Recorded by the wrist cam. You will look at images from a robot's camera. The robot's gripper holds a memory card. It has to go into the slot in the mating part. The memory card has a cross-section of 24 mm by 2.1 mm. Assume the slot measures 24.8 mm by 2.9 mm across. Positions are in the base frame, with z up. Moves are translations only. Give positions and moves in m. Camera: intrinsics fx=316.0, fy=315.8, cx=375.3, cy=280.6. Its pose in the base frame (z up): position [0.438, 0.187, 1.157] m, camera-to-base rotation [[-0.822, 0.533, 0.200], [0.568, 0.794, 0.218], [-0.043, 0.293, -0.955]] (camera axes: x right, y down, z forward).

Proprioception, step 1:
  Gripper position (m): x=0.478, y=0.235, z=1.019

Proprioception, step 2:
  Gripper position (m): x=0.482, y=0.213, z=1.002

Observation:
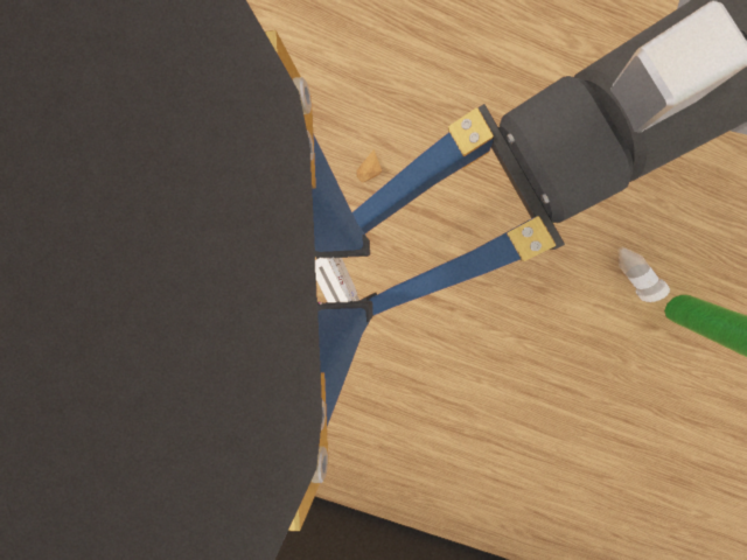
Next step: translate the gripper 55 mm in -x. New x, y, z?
x=0.427, y=0.213, z=1.002
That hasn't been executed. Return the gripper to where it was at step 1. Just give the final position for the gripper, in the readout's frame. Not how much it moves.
x=0.478, y=0.235, z=1.019
